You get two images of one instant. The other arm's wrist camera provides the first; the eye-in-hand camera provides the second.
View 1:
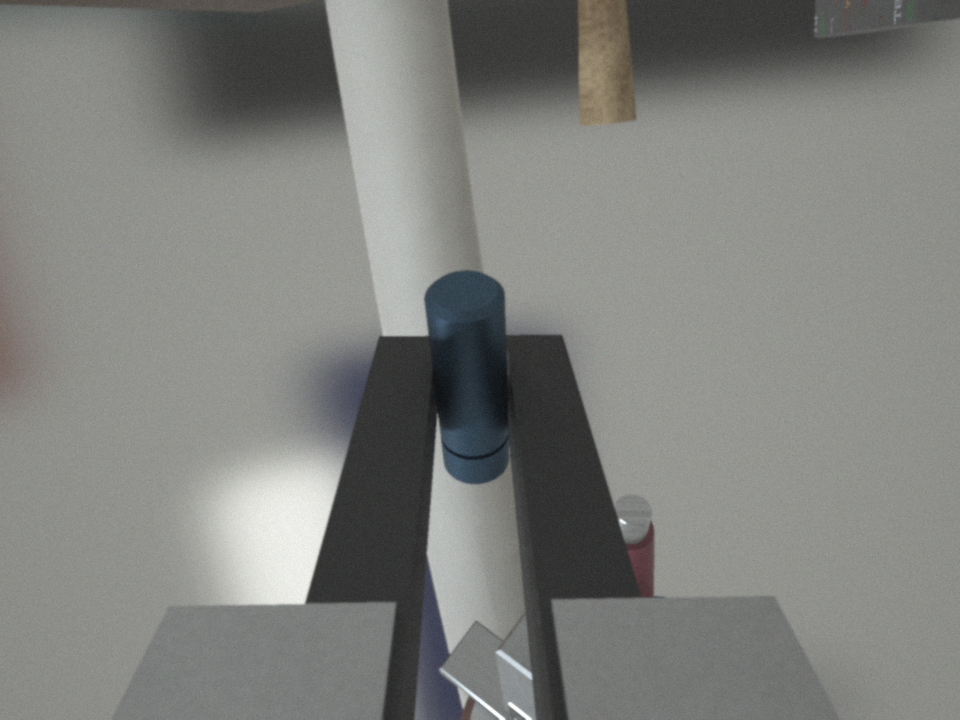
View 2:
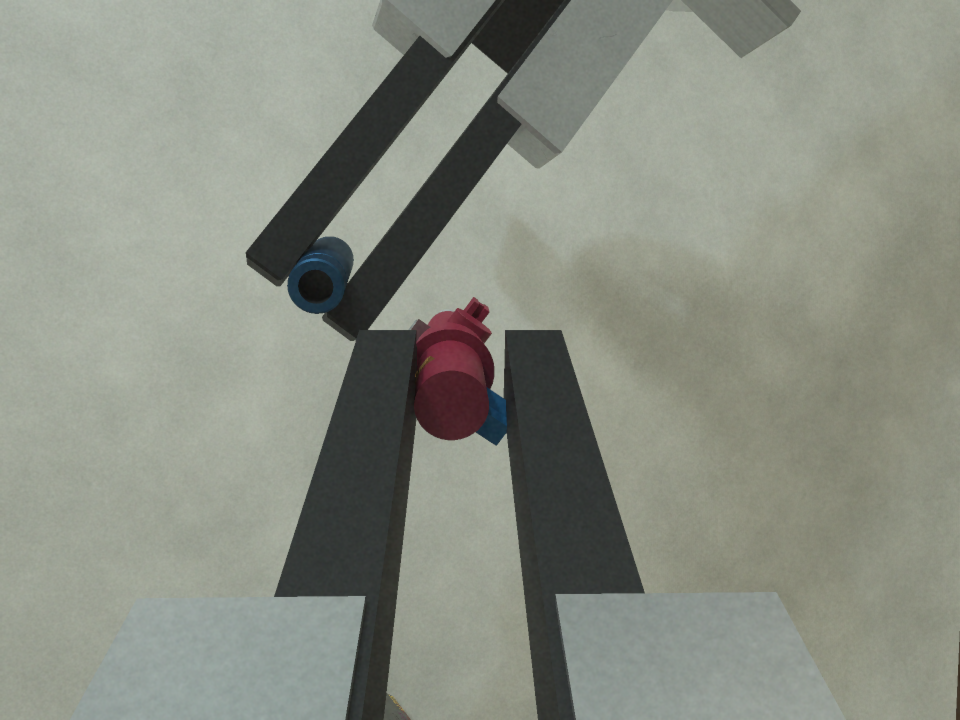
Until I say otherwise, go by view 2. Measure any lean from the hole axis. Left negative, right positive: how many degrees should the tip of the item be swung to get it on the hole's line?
-3°
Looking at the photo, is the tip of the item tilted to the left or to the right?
To the right.
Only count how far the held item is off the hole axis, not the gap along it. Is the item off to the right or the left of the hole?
It's off to the right.
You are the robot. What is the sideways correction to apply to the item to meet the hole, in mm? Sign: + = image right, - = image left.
-25.6 mm
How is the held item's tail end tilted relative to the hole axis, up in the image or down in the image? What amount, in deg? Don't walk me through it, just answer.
Down, 2°
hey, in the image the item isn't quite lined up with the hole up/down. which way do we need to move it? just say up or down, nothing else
up
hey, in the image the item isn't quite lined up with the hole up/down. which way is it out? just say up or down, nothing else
down
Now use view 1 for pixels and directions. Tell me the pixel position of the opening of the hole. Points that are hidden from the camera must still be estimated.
(476, 459)
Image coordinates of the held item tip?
(633, 509)
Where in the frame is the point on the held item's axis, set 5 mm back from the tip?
(629, 526)
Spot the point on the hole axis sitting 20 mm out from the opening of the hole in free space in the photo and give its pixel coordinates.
(481, 527)
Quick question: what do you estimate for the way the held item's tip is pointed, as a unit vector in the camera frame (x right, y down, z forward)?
[-0.02, -0.68, -0.73]
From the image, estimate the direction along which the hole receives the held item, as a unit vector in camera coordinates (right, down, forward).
[-0.04, -0.73, -0.69]
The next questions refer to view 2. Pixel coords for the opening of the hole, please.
(315, 286)
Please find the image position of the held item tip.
(447, 323)
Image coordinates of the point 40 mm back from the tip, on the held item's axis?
(451, 395)
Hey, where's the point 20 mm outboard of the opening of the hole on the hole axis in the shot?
(303, 308)
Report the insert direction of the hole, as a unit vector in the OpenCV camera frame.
[-0.11, -0.28, 0.95]
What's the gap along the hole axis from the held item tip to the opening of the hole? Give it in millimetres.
1.4 mm
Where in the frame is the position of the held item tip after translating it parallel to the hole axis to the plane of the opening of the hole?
(447, 321)
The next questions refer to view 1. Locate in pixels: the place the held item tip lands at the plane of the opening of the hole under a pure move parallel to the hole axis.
(634, 504)
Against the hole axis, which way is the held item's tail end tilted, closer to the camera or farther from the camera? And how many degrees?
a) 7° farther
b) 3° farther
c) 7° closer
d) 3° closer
b
